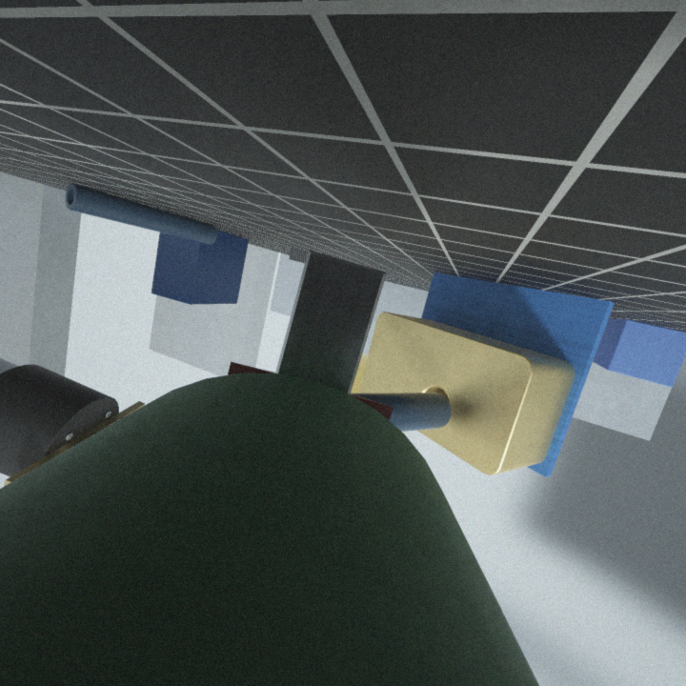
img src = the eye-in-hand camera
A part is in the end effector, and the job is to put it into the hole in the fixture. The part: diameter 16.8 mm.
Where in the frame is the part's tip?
[436, 410]
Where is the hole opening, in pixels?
[434, 403]
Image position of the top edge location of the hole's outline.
[432, 386]
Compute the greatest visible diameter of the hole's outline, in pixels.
34 px
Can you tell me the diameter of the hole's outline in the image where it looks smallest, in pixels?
27 px
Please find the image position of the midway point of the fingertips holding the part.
[306, 411]
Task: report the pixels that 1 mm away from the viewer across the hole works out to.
1.6
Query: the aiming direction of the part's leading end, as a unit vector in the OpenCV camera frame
[0.79, 0.08, 0.60]
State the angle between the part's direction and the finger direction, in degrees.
54°
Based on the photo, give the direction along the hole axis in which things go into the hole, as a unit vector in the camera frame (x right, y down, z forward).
[0.79, 0.08, 0.60]
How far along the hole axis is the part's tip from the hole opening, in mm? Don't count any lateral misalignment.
9.6 mm
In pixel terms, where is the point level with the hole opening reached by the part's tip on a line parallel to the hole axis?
[448, 409]
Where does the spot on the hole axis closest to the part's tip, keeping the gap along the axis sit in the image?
[421, 403]
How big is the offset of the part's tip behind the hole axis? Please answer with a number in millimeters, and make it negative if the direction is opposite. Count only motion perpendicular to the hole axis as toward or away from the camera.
-8.6
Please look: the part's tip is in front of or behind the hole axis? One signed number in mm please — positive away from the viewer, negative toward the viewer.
-8.6
